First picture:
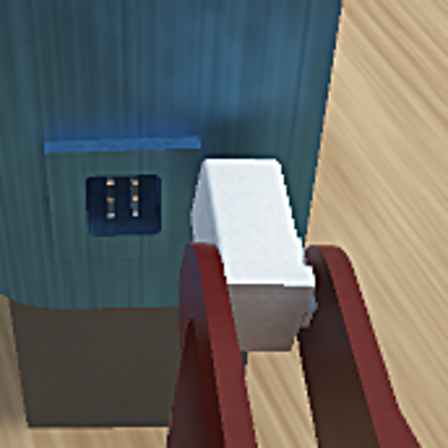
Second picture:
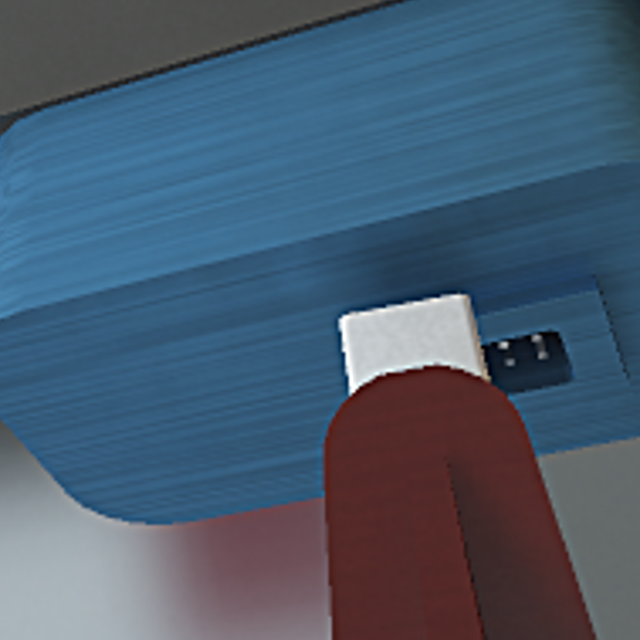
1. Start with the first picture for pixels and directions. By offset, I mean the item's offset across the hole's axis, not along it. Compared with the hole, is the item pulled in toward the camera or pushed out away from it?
Pulled in
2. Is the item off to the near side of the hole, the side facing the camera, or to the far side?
near
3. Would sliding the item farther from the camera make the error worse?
No
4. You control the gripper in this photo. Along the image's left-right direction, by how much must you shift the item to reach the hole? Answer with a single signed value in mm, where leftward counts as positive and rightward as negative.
+12.8 mm
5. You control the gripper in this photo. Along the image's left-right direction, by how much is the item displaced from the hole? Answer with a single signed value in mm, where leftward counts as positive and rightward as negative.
-12.8 mm
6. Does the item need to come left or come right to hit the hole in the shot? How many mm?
Left, 12.8 mm
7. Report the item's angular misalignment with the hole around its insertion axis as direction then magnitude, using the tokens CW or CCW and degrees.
CW 5.9
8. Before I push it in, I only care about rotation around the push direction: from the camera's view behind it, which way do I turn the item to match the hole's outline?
Counterclockwise
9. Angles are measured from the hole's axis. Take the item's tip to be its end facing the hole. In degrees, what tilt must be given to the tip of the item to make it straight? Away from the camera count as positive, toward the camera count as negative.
+1.8°
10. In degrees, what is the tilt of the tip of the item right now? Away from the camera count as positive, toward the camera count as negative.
-1.8°
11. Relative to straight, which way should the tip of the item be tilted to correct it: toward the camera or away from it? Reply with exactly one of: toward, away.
away
